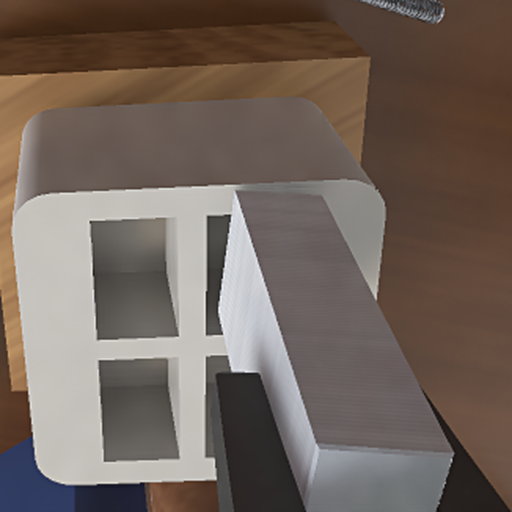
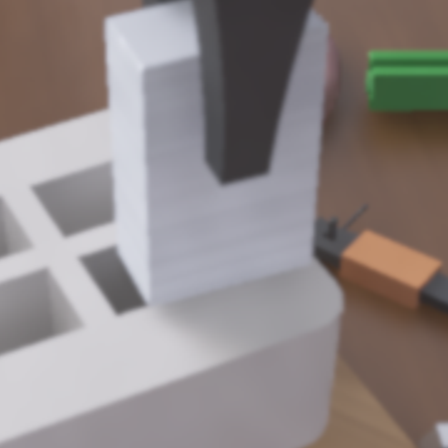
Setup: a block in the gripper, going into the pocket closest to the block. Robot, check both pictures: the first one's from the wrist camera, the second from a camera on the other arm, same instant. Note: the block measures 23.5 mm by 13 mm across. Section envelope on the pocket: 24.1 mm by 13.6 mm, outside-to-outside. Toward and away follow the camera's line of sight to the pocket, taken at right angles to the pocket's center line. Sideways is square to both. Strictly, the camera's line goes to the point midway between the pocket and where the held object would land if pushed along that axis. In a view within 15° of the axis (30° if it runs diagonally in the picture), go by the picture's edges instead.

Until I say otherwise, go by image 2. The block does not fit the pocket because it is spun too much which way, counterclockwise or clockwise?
clockwise
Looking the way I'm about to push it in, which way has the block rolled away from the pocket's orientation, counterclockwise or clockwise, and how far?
Clockwise, 5.4°.
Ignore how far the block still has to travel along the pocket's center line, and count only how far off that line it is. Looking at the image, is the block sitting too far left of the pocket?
No
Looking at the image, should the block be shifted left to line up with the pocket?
Yes
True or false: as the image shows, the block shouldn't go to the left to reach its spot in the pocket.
False
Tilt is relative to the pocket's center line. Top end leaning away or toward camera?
away
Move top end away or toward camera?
toward
